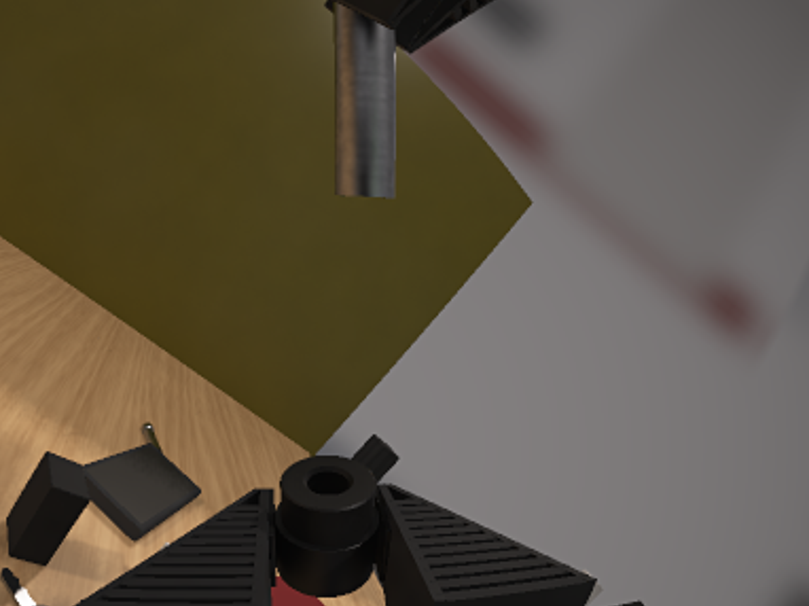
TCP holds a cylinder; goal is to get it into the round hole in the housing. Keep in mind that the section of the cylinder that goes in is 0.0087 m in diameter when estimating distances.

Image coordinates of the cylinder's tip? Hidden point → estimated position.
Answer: (364, 196)
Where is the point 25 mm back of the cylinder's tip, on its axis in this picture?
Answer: (364, 34)
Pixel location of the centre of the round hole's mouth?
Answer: (328, 480)
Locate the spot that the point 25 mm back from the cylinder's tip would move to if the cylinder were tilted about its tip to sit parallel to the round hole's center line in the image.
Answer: (361, 32)
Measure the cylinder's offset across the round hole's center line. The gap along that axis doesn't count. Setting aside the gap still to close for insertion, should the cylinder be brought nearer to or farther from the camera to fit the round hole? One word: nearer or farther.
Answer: farther
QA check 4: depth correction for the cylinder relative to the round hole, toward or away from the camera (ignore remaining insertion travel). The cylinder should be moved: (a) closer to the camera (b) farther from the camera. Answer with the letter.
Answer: b
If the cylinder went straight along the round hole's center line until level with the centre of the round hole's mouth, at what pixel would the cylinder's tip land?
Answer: (351, 515)
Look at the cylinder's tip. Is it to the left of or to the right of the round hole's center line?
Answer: Right
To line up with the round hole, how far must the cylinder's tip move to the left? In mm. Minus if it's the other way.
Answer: 5
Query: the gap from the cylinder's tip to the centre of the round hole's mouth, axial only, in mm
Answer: 57 mm
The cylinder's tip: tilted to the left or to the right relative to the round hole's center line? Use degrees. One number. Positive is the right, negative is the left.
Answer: -1.2
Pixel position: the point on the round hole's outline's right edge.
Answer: (349, 480)
